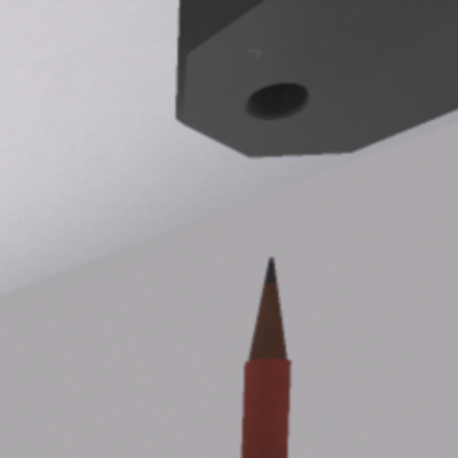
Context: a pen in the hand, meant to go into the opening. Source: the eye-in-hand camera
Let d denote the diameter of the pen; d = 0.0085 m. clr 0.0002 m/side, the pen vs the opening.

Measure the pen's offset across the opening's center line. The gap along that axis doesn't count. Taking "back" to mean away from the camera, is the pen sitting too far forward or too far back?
too far back

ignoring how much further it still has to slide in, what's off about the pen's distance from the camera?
it's too far
